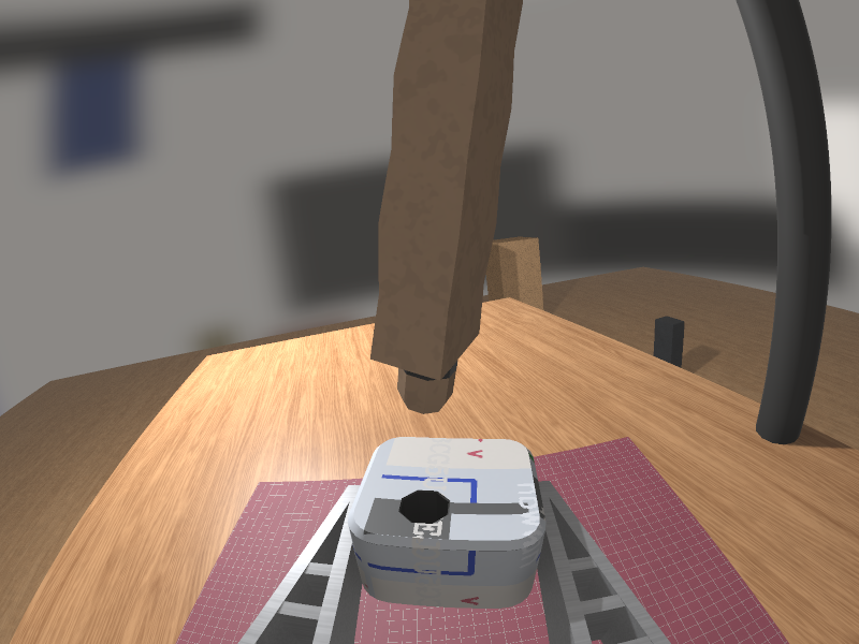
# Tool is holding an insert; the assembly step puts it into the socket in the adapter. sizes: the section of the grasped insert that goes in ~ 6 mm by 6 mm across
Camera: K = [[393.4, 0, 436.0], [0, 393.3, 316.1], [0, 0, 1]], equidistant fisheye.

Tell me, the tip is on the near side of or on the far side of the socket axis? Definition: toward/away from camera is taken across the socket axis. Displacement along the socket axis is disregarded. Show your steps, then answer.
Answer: Tip at (423,402), socket at (424,506)
Gap along the axis ≈ 18.3 mm
Pushed straight in, it lands at (428,513)
Its miss has a component of 7.6 px to the near side
Scale that way ≈ 4.68 px/mm
Offset = 7.6 / 4.68 = 1.6 mm
Final answer: Near side

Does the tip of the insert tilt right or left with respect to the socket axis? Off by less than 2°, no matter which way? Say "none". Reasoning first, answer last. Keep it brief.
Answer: Tip at (423,402)
30 mm back along its center line: (455,131)
If it were straight, that would be at (415,133)
The difference has a component of 38.6 px right
At about 10.06 px/mm, that's 38.6 / 10.06 = 3.8 mm
Its back end leans asin(3.8 / 30) = 7° that way, so its tip points left
Final answer: Left

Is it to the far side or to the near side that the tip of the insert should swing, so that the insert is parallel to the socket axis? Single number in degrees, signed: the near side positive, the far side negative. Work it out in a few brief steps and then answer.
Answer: If it were straight, the insert would be seen about 62° from end-on
It's seen about 56° from end-on
Its back end leans 62 - 56 = 6° to the near side, so its tip points to the far side
Final answer: 6

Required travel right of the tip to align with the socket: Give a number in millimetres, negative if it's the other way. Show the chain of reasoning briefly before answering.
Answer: Tip at (423,402), socket at (424,506)
Gap along the axis ≈ 18.3 mm
Pushed straight in, it lands at (428,513)
Its miss has a component of 3.5 px right
Scale that way ≈ 7.04 px/mm
Offset = 3.5 / 7.04 = 0.5 mm
Final answer: -0.5
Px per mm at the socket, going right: 7.0
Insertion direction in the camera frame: [0.02, 0.96, 0.27]
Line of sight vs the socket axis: 47°
